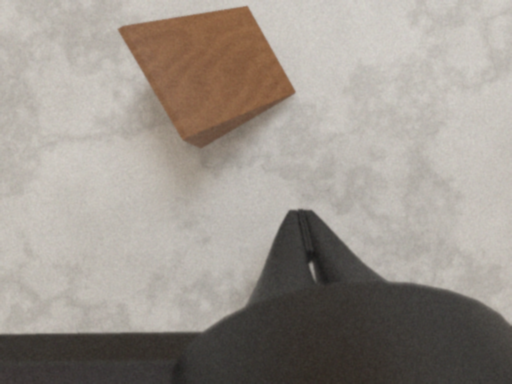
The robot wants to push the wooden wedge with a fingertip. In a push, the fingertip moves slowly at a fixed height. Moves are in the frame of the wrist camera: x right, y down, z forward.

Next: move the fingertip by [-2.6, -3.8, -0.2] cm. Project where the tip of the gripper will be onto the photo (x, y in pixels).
[224, 103]

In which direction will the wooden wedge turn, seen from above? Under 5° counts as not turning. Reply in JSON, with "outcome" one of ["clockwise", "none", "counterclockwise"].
{"outcome": "none"}

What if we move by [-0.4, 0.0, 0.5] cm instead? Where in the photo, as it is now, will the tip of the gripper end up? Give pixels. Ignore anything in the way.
[287, 213]
